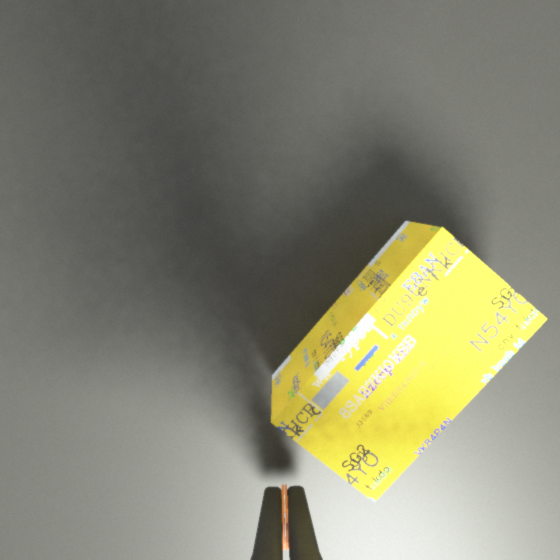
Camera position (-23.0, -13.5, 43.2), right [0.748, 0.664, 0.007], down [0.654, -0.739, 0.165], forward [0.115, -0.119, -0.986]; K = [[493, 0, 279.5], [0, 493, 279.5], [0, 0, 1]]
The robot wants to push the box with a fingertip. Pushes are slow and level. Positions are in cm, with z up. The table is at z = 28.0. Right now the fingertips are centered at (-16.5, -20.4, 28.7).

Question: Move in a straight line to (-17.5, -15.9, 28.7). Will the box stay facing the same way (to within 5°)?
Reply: Yes
